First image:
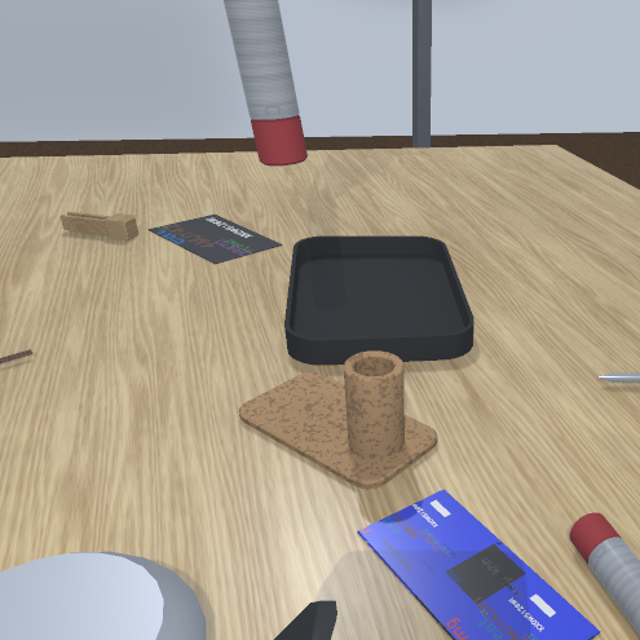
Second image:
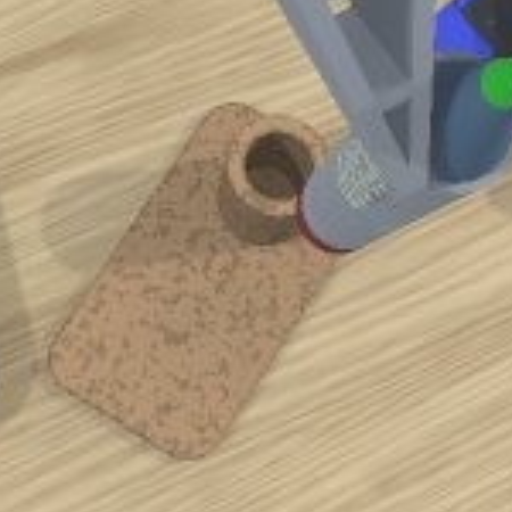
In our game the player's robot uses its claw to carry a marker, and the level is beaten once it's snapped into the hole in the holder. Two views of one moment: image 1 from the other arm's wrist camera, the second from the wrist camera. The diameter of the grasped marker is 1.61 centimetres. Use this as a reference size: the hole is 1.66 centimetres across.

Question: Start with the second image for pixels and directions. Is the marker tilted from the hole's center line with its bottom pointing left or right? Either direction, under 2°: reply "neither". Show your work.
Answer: Bottom at (338, 211)
50 mm back along its center line: (375, 182)
If it were straight, that would be at (382, 144)
The difference has a component of 6.7 px left
At about 6.48 px/mm, that's 6.7 / 6.48 = 1.0 mm
Its back end leans asin(1.0 / 50) = 1° that way, so its bottom points right
Answer: neither

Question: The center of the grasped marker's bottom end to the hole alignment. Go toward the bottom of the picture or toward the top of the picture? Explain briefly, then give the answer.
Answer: Bottom at (338, 211), hole at (279, 165)
Gap along the axis ≈ 81.2 mm
Pushed straight in, it lands at (291, 281)
Its miss has a component of 115.4 px toward the bottom of the picture
Scale that way ≈ 4.16 px/mm
Offset = 115.4 / 4.16 = 27.7 mm
Answer: Up

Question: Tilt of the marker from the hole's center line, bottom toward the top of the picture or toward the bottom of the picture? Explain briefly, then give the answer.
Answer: Bottom at (338, 211)
50 mm back along its center line: (375, 182)
If it were straight, that would be at (382, 144)
The difference has a component of 37.6 px toward the bottom of the picture
At about 6.4 px/mm, that's 37.6 / 6.4 = 5.9 mm
Its back end leans asin(5.9 / 50) = 7° that way, so its bottom points toward the top of the picture
Answer: Up

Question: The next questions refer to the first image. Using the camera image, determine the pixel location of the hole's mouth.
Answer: (373, 364)

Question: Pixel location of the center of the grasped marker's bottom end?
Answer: (284, 161)

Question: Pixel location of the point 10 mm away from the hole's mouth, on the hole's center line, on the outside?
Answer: (373, 343)

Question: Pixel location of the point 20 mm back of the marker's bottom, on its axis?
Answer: (271, 99)

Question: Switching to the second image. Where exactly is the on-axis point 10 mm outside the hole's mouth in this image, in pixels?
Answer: (283, 154)

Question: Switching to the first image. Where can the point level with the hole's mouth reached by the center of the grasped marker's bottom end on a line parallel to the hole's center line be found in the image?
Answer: (304, 362)

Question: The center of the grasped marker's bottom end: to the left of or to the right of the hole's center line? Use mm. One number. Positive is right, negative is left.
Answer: -27.5

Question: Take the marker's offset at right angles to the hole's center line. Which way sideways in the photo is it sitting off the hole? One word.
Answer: left

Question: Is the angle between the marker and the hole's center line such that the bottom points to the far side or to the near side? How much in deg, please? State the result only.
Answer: 3° to the near side
